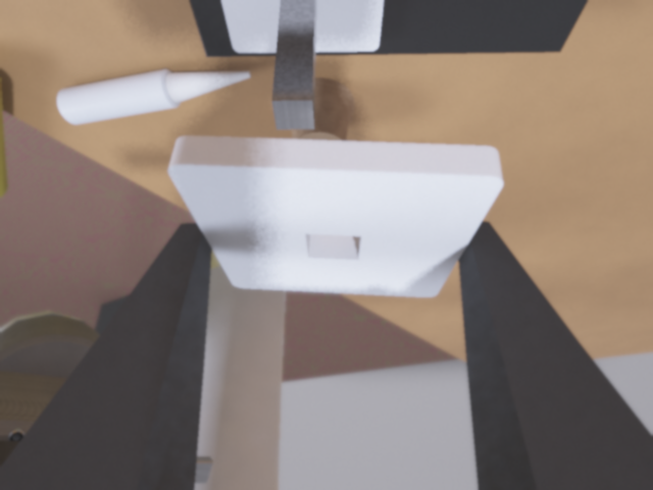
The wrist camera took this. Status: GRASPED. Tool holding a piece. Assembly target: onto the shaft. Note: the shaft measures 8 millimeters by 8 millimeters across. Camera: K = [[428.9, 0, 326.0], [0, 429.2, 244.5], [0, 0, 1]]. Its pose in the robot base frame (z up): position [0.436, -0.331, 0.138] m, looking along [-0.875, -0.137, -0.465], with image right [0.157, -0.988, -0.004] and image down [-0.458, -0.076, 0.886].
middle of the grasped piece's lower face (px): [334, 222]
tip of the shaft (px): [293, 115]
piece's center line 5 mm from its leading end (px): [333, 247]
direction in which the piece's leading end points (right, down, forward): [0.06, -0.89, 0.45]
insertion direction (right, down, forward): [0.00, -0.89, 0.46]
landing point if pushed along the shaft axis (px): [334, 113]
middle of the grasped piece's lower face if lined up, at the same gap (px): [288, 223]

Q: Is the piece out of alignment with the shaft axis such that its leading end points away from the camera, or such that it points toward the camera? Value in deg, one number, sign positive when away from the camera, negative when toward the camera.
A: -1

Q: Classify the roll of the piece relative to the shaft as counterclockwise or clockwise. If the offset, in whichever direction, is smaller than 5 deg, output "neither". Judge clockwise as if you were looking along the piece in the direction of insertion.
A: neither

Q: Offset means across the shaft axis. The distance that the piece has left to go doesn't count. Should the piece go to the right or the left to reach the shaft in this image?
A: The left

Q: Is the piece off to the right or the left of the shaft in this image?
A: The right

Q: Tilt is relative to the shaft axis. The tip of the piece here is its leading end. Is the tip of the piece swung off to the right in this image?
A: Yes.

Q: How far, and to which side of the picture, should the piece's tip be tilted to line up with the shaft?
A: 3° to the left

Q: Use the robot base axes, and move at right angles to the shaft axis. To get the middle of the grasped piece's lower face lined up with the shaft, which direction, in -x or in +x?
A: -x

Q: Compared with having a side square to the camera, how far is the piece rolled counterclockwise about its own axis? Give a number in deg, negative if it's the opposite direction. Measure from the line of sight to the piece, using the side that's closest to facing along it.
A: +2

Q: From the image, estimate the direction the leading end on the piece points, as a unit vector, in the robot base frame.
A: [0.02, -0.05, -1.00]

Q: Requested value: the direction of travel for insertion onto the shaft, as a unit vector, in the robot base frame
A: [0.00, 0.00, -1.00]

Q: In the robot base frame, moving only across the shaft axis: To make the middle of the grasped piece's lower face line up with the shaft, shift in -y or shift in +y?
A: +y
